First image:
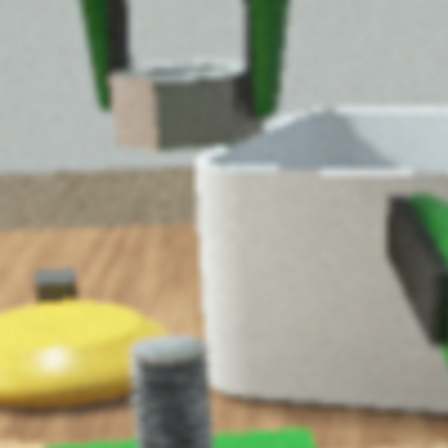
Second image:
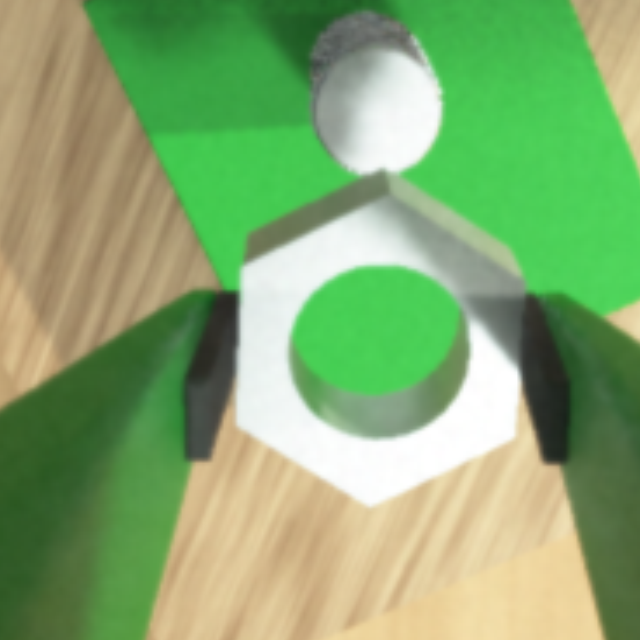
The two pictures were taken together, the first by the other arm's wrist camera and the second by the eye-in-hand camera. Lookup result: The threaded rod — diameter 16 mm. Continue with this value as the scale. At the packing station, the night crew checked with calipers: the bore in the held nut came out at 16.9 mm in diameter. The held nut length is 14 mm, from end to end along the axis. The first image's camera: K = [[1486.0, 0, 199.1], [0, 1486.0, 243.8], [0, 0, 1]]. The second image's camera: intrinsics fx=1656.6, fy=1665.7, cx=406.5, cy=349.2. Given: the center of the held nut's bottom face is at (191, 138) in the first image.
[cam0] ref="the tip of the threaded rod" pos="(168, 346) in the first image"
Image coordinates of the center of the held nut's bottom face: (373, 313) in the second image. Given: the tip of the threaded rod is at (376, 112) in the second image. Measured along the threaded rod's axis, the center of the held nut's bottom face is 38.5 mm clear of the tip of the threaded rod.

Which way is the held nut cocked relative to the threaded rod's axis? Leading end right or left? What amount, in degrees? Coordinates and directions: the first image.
right, 1 degree
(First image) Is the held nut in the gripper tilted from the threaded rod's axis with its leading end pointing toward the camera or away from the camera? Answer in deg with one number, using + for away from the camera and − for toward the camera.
1
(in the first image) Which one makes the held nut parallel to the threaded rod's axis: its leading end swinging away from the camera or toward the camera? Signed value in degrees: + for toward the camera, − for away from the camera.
1
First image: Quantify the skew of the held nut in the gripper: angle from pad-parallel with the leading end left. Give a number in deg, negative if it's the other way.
-3
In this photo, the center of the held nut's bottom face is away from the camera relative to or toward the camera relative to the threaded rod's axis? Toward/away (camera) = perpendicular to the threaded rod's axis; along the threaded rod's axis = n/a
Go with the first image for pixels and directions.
away
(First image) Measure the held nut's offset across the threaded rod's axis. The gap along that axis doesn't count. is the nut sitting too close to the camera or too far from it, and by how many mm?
too far from the camera, 11.5 mm
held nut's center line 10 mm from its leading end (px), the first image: (187, 88)
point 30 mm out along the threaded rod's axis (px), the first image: (159, 194)
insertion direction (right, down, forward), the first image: [0.05, 0.97, 0.22]
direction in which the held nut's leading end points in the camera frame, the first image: [0.07, 0.97, 0.23]
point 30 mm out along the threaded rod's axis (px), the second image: (388, 163)
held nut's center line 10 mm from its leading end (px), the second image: (378, 342)
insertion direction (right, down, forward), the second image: [-0.06, -0.31, 0.95]
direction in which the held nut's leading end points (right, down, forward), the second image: [-0.06, -0.29, 0.95]
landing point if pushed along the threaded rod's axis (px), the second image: (362, 221)
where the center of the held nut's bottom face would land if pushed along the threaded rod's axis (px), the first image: (201, 327)
